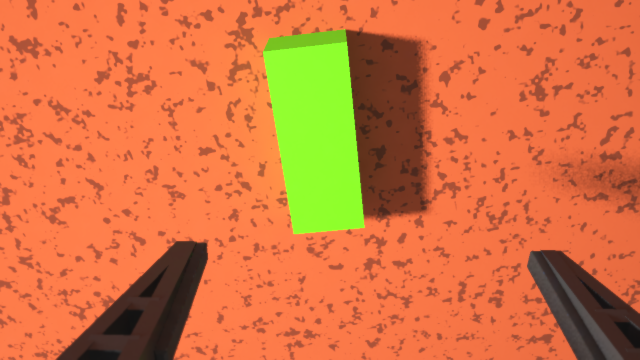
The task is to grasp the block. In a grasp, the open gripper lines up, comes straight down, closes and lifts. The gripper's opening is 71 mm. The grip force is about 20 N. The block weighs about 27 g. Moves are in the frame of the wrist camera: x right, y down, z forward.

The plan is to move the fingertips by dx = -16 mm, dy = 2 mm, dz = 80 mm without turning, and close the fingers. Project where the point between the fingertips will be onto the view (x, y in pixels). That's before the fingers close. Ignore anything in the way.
[305, 228]

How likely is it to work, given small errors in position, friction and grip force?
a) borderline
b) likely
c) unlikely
c

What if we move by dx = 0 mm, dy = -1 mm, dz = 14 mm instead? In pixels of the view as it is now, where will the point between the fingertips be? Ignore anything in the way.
[362, 242]

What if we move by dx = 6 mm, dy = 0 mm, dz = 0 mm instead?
[394, 253]
